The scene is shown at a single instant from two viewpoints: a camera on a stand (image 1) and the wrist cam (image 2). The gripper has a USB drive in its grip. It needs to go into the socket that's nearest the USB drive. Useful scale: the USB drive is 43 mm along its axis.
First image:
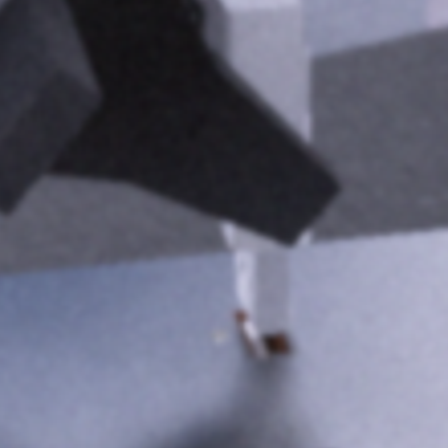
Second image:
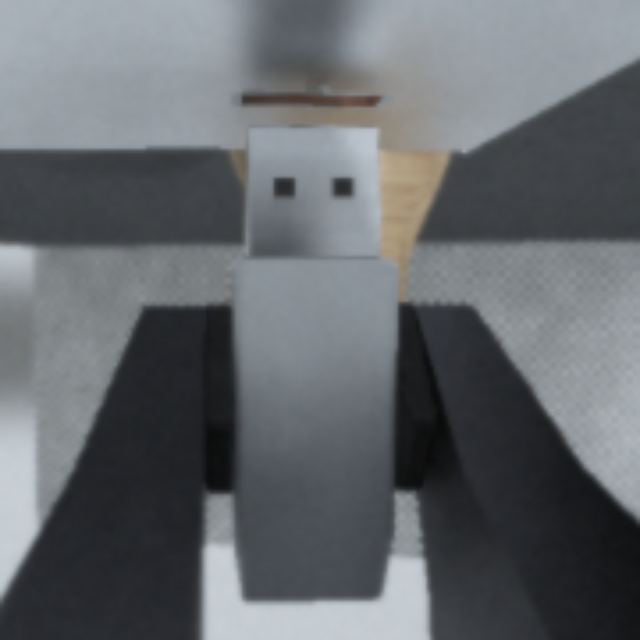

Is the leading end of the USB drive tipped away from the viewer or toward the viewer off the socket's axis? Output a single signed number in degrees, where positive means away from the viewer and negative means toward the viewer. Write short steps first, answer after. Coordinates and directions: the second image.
If it were straight, the USB drive would be seen about 81° from end-on
It's seen about 80° from end-on
Its rear end leans 81 - 80 = 1° toward the viewer, so its leading end points away from the viewer
Answer: 1

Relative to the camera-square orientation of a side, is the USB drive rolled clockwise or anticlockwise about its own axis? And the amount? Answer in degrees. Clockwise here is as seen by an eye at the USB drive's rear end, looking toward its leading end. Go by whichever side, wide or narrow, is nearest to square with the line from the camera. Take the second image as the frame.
6° clockwise

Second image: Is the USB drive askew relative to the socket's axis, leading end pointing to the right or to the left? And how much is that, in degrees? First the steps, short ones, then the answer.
Leading end at (310,128)
30 mm back along its center line: (310,455)
If it were straight, that would be at (309,455)
The difference has a component of 1.0 px to the right
At about 10.87 px/mm, that's 1.0 / 10.87 = 0.1 mm
Its rear end leans asin(0.1 / 30) = 0° that way
Answer: 0°
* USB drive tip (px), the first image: (264,313)
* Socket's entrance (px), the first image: (262,332)
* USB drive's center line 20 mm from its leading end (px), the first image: (259,167)
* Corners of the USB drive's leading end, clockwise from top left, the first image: (237,293), (272,290), (291,333), (255,337)
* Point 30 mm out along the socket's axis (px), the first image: (256,111)
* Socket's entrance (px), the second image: (310,99)
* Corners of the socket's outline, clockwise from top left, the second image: (242,93), (383,95), (374,106), (240,104)
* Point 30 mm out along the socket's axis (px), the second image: (310,427)
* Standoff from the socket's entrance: 2.6 mm
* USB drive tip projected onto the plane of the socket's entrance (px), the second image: (310,100)
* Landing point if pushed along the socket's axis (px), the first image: (264,331)
